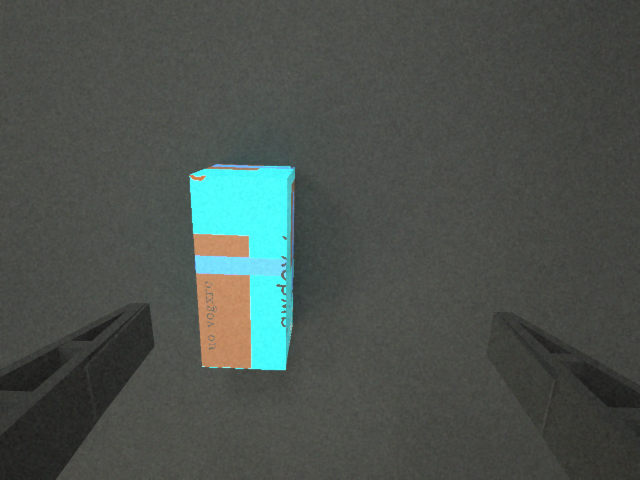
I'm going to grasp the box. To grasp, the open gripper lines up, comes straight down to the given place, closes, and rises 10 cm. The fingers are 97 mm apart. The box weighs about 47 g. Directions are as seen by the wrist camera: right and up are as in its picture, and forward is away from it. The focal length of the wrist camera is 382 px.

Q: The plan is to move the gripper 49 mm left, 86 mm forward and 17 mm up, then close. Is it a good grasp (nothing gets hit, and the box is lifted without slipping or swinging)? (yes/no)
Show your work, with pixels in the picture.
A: Open fingertips: (131, 254) and (319, 259)
Their height above the table: 28 mm
Way in: clear.
The fingers overlap it by 17 mm from their tips.
Width at the pads: 42 mm
Once gripped, the pads press on it head-on.
Weight: about 47 g
Center of mass: (250, 263), 5 mm horizontally from the middle of where it's gripped
The pads can hold that.
Answer: yes
